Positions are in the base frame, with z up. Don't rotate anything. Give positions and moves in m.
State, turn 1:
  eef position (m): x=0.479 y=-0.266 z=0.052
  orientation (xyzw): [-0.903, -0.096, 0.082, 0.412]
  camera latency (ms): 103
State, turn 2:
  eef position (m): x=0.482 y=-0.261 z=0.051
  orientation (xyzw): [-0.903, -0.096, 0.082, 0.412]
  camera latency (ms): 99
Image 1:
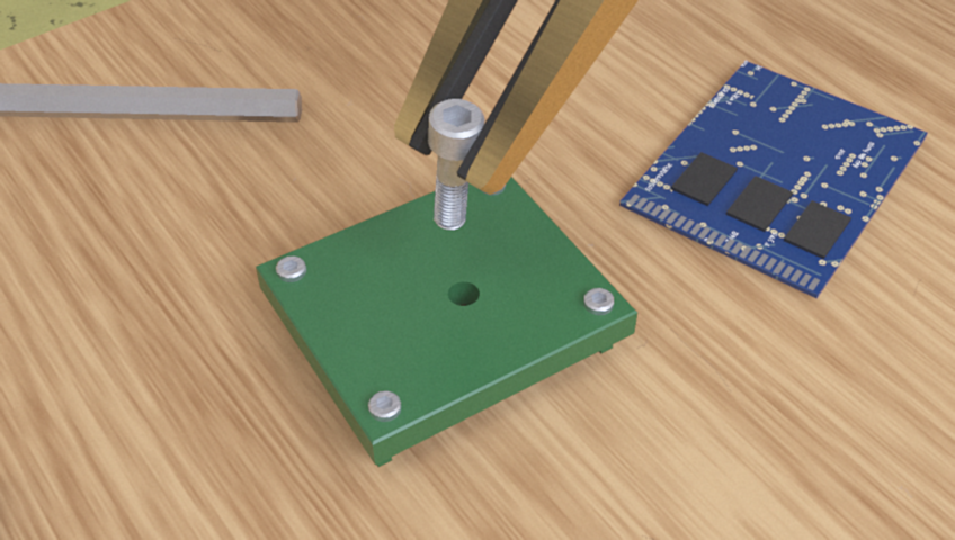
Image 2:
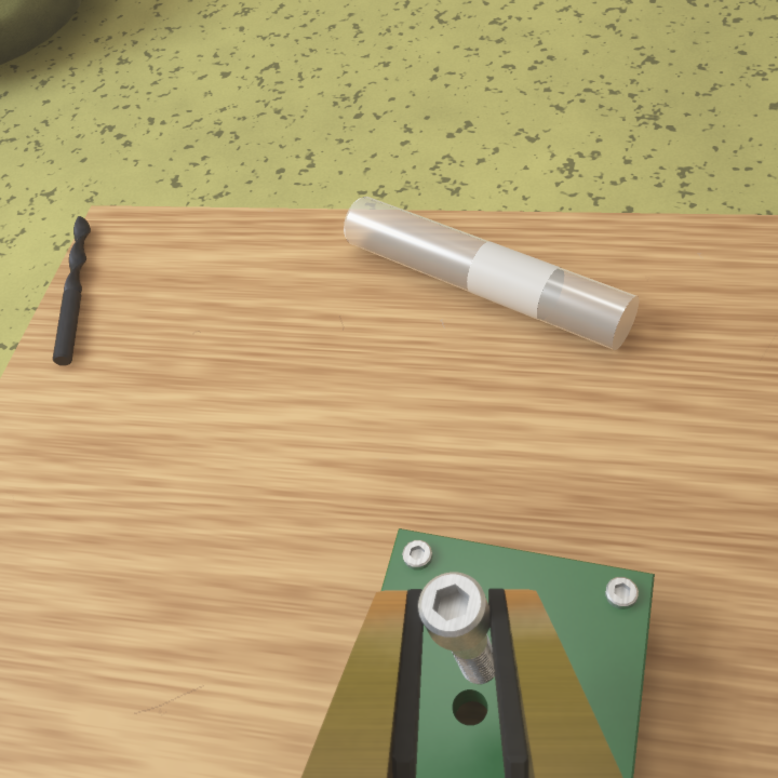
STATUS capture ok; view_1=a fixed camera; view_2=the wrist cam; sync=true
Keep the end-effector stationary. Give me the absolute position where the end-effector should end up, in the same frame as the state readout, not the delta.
x=0.482 y=-0.261 z=0.051

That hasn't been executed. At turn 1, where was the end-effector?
x=0.479 y=-0.266 z=0.052

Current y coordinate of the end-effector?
-0.261 m

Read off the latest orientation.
[-0.903, -0.096, 0.082, 0.412]
